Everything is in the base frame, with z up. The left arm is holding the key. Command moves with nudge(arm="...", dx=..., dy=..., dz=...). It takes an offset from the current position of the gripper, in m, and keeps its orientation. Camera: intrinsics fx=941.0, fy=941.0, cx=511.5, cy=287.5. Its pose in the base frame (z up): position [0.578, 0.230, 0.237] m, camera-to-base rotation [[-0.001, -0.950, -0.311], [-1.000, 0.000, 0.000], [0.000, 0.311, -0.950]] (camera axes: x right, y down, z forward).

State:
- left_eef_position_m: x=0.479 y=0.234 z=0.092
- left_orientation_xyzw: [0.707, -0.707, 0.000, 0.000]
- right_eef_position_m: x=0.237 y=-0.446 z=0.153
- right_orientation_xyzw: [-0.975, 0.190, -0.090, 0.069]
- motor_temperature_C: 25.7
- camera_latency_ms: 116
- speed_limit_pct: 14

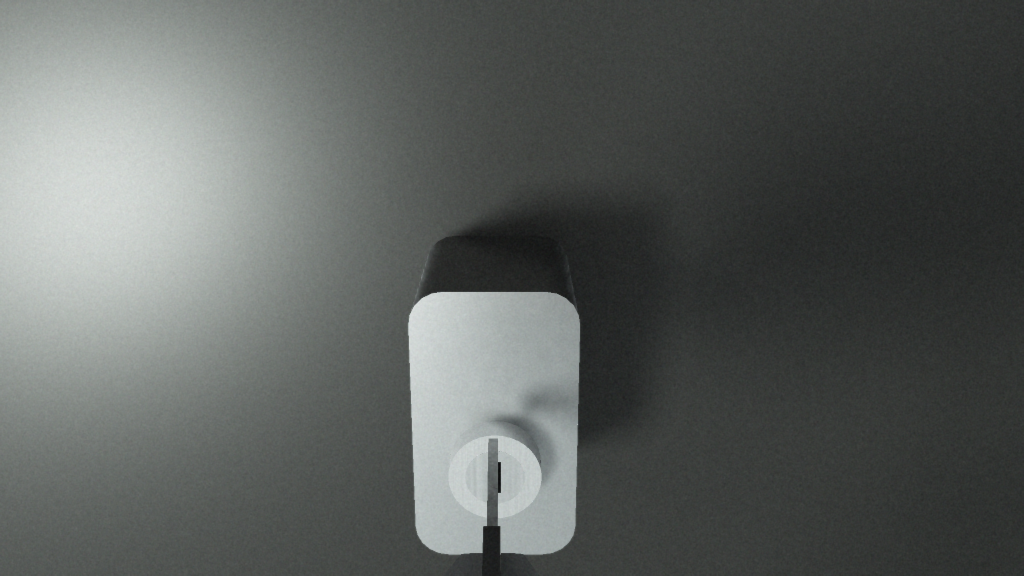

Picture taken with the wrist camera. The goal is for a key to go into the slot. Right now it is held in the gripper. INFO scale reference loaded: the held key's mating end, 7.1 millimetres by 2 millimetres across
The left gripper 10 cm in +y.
nudge(arm="left", dx=0.000, dy=0.100, dz=0.000)
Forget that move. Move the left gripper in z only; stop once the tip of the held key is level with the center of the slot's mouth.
nudge(arm="left", dx=0.000, dy=0.000, dz=-0.006)
